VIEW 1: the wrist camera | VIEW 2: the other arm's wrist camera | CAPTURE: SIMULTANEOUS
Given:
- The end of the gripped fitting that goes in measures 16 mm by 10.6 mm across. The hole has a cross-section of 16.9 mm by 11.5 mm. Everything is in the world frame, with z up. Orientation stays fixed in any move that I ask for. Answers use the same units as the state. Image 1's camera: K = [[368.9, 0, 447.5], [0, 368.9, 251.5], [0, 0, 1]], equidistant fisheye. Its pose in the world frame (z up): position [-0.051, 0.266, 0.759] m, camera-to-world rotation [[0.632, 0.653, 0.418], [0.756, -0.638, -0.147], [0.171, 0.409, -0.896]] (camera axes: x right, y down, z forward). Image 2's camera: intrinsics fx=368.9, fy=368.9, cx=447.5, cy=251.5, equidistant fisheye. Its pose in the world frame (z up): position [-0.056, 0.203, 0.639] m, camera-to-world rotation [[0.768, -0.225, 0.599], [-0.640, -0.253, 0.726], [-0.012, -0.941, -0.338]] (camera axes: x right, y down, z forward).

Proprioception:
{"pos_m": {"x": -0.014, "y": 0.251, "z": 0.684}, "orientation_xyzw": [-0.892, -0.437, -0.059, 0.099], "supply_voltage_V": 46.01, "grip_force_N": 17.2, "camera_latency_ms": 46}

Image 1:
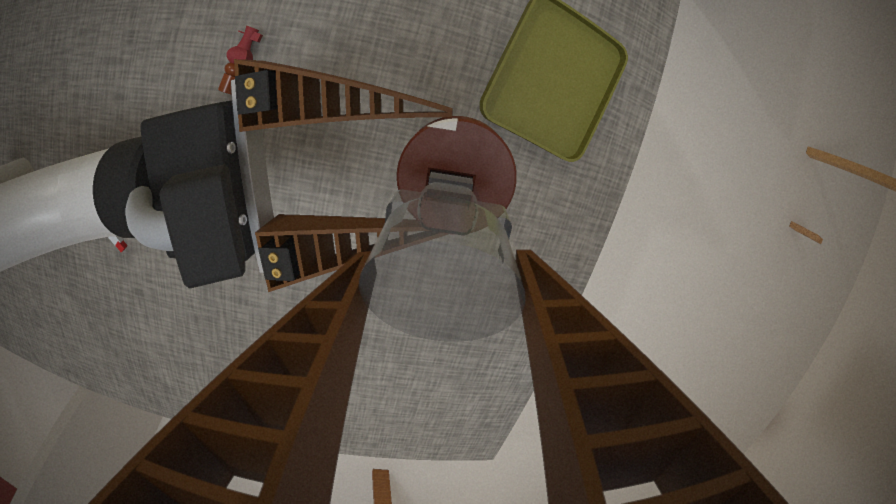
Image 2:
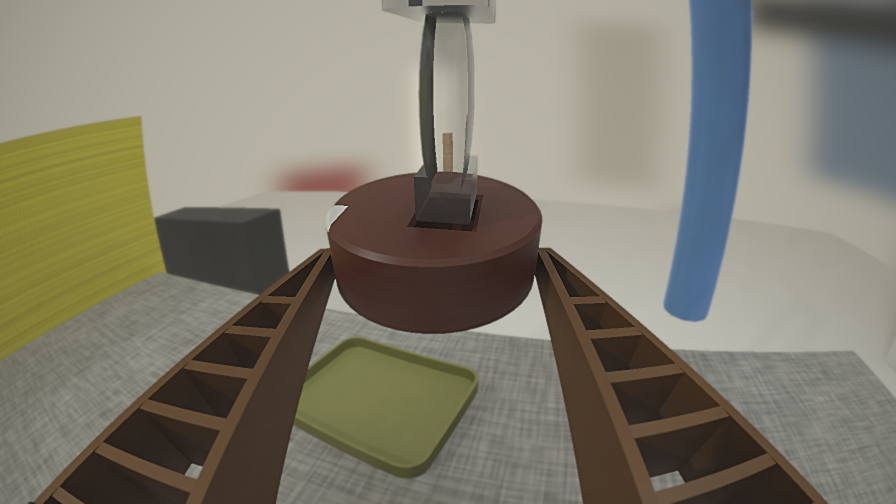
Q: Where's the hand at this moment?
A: {"x": -0.014, "y": 0.251, "z": 0.684}
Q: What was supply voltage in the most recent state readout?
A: 46.01 V
